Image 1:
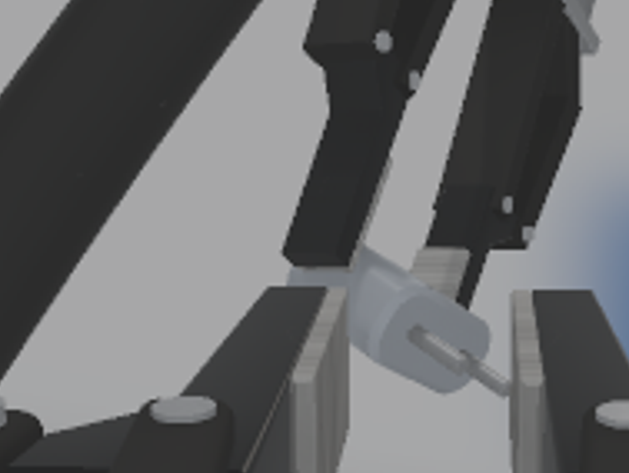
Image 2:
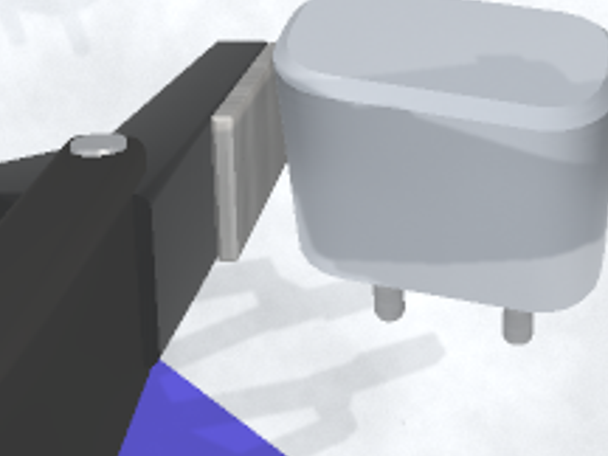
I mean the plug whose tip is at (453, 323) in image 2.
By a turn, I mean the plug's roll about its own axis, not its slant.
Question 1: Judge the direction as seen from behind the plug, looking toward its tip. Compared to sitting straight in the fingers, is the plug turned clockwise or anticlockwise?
clockwise
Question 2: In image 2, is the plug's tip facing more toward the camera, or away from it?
away
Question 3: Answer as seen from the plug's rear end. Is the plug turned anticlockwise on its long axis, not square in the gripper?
no
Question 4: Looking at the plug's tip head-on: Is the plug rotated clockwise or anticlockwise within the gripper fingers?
anticlockwise
